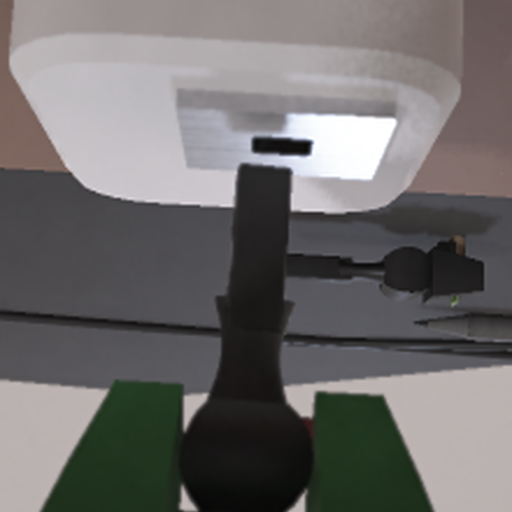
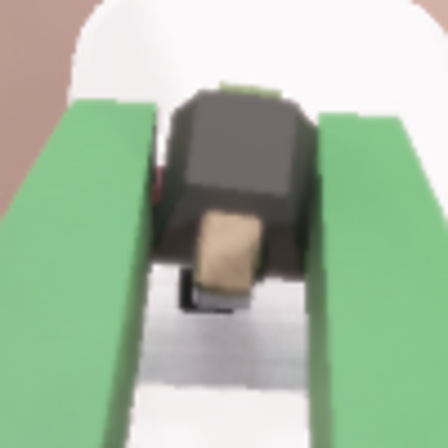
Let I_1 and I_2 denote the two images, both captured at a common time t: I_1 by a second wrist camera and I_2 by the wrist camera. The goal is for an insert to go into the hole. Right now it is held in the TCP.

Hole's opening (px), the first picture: (282, 146)
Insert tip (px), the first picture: (263, 172)
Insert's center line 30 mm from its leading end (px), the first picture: (241, 492)
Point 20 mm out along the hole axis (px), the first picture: (271, 354)
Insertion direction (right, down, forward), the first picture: [0.05, -0.99, 0.15]
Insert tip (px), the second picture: (225, 281)
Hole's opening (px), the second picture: (208, 282)
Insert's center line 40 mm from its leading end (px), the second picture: (240, 155)
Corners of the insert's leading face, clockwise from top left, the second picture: (202, 251), (256, 258), (249, 312), (194, 305)
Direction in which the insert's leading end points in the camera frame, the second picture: [-0.05, 0.39, 0.92]
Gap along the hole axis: 2.9 mm
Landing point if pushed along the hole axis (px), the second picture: (225, 289)
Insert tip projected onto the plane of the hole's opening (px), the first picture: (265, 143)
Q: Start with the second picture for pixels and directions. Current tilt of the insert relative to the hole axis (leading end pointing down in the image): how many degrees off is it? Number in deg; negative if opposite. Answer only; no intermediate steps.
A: -2
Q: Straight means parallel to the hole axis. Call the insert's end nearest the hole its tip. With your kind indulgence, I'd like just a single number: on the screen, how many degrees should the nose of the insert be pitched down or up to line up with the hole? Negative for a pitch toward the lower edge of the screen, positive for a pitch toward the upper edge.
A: -2°
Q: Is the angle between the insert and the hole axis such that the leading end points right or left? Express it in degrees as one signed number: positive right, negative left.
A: -1
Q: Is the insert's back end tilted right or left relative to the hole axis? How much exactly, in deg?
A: Right, 1°
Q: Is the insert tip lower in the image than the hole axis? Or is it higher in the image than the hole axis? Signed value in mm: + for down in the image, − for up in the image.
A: 0.6
